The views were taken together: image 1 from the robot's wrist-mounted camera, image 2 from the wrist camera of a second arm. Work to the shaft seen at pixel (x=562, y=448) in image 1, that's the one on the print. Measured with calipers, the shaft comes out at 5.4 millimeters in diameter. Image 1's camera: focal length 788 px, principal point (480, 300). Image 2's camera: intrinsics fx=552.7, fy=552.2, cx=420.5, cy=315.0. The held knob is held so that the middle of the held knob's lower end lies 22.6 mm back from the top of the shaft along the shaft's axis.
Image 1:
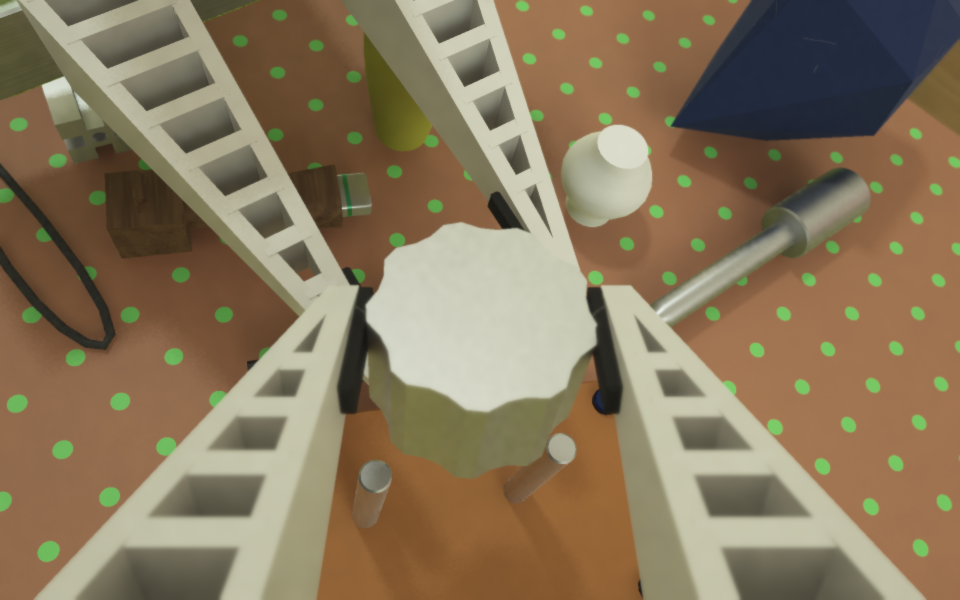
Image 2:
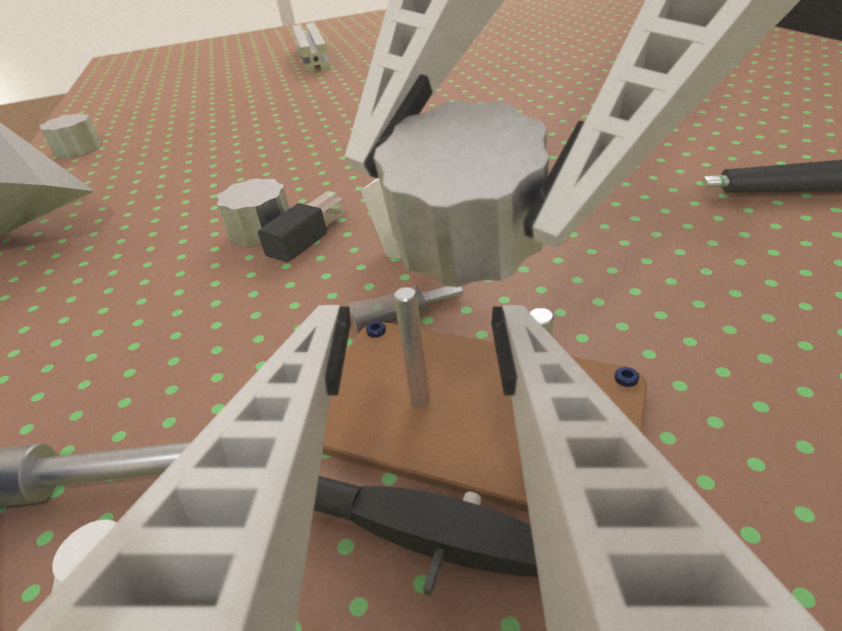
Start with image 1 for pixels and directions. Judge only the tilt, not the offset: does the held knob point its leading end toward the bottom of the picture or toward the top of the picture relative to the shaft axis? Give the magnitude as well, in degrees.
12.1° down
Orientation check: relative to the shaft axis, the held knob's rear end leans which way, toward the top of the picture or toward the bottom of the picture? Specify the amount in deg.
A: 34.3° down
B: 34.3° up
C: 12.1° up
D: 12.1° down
C
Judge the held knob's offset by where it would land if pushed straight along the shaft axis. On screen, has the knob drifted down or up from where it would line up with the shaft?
Up
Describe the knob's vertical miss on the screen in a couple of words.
Too far up
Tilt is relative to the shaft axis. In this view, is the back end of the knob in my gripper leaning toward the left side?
Yes
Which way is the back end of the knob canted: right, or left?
It's canted left.
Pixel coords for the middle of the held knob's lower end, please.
(471, 384)
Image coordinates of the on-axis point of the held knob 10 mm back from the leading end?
(477, 345)
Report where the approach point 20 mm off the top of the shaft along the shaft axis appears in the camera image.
(598, 414)
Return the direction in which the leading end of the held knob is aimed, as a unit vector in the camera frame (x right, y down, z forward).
[-0.09, 0.60, 0.80]
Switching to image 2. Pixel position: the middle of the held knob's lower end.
(468, 231)
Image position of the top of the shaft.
(405, 293)
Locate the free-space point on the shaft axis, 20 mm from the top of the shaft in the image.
(394, 217)
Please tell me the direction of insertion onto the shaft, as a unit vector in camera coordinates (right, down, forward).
[0.10, 0.78, 0.62]
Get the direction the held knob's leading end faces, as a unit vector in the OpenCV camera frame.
[0.14, 0.62, 0.77]
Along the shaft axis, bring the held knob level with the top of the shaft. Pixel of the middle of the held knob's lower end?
(473, 322)
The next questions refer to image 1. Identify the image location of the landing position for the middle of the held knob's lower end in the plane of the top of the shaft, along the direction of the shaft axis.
(449, 427)
